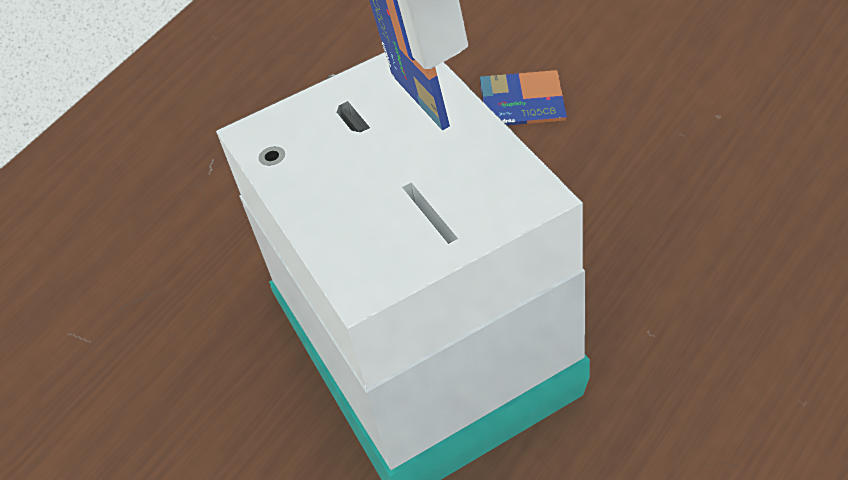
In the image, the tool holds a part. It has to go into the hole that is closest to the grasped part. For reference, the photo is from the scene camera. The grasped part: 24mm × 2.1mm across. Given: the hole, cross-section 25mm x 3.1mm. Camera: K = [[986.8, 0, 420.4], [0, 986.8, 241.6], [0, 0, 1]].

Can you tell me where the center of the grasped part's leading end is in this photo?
(420, 100)

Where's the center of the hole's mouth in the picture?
(429, 212)

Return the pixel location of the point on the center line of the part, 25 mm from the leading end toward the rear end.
(397, 17)

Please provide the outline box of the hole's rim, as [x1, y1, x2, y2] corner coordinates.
[401, 182, 458, 244]

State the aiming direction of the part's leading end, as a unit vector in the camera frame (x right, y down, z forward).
[0.20, 0.60, 0.78]

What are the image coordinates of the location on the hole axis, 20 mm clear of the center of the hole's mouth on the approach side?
(419, 159)

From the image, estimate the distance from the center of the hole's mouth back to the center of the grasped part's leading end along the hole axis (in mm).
41.5 mm

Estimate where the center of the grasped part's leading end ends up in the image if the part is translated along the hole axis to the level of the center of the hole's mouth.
(439, 217)

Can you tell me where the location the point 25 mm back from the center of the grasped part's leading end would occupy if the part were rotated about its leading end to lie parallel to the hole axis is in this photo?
(405, 13)

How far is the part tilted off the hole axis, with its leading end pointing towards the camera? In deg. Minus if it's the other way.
-2

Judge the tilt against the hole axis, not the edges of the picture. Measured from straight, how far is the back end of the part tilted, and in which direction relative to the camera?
2°, toward the camera

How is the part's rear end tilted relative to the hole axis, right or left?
left

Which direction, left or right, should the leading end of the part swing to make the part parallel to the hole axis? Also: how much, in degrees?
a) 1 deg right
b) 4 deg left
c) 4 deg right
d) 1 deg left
b

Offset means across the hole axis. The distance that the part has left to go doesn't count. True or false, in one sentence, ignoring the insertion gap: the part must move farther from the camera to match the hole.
True, it must move farther from the camera.

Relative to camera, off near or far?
Near
